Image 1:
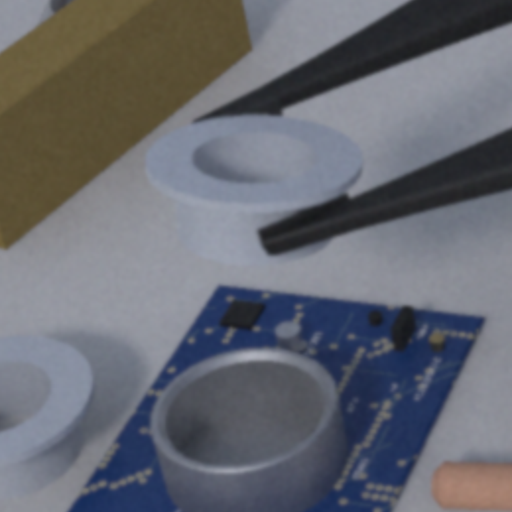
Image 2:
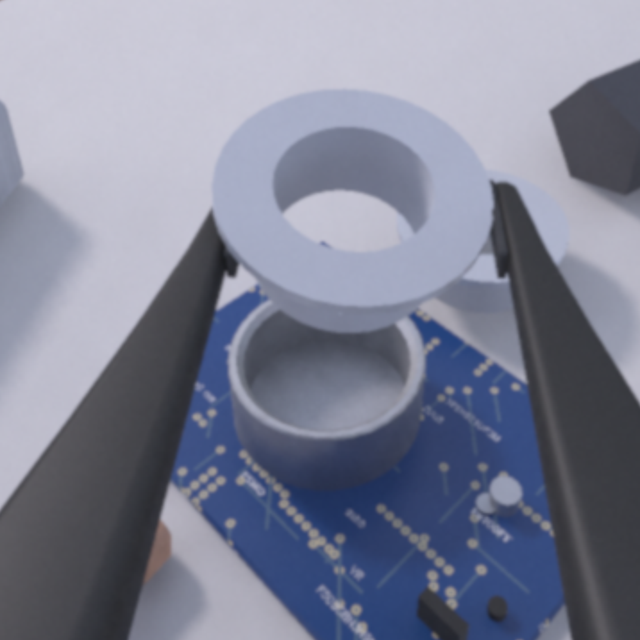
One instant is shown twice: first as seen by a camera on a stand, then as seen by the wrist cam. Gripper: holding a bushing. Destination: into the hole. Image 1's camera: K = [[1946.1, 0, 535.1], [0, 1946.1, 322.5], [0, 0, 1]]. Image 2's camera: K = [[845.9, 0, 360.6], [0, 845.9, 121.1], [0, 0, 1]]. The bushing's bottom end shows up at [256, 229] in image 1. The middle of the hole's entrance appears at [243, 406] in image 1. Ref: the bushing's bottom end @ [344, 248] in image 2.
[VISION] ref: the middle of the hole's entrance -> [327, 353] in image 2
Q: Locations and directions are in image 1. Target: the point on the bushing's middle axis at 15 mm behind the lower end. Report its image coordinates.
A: [254, 161]

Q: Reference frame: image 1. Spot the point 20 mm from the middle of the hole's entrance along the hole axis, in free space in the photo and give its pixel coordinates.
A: [226, 333]

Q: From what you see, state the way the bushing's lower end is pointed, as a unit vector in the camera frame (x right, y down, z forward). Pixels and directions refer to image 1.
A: [-0.05, 0.88, 0.48]

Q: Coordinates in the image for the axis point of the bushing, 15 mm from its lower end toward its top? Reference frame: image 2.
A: [353, 189]

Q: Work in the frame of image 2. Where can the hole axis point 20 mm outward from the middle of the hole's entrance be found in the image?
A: [326, 281]

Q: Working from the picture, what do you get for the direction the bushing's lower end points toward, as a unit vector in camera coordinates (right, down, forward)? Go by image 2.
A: [-0.10, 0.70, 0.70]

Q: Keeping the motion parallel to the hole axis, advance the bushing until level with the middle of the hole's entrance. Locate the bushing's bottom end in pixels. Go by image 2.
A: [344, 401]

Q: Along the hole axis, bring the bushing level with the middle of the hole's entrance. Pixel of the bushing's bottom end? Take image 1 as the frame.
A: [287, 377]

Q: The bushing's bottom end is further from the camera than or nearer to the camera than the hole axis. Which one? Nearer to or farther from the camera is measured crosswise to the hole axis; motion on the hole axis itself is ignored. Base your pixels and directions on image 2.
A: nearer

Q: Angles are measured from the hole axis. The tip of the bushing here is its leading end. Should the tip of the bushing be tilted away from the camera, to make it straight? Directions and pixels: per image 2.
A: No

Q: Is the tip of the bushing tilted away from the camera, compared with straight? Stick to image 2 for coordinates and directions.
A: Yes

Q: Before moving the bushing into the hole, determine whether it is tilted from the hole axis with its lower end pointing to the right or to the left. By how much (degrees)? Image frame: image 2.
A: left, 5°

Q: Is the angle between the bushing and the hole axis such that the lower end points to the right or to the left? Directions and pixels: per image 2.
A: left

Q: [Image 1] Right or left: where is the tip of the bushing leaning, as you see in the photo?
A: left

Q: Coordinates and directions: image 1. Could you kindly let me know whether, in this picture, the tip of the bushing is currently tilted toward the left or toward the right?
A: The tip is tilted toward the left.
